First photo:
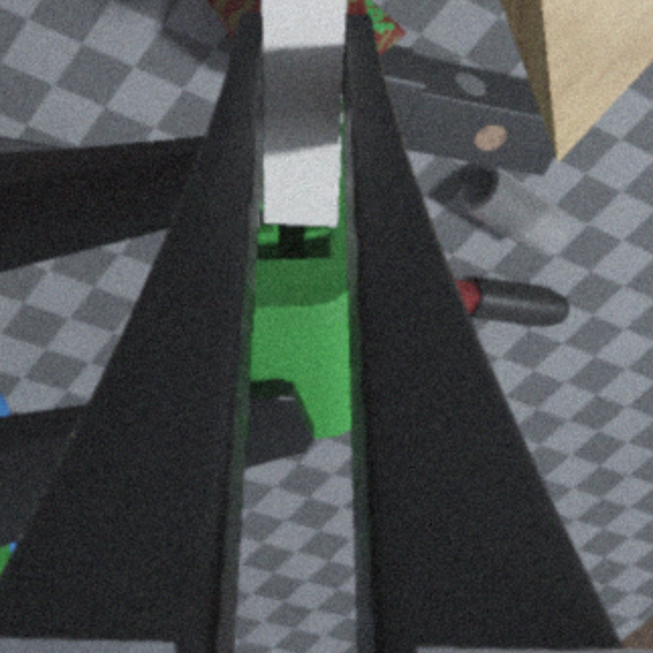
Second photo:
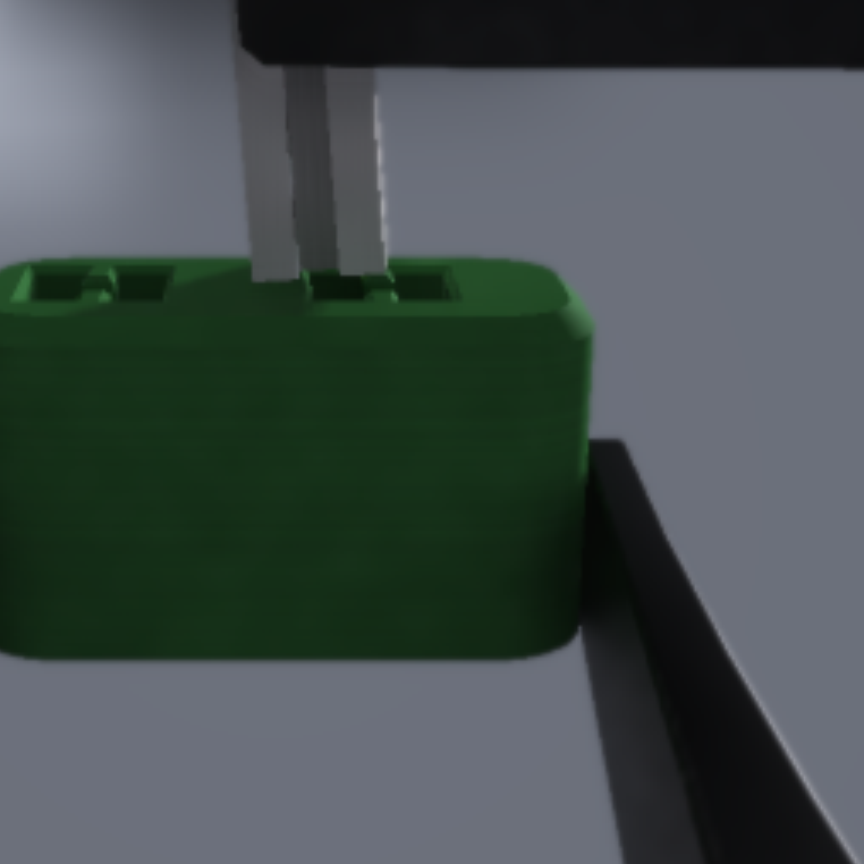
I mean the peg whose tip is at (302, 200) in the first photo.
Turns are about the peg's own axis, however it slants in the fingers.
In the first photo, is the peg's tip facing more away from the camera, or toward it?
away
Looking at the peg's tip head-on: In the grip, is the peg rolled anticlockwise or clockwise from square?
anticlockwise
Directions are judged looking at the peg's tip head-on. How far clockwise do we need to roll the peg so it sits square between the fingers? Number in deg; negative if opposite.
3
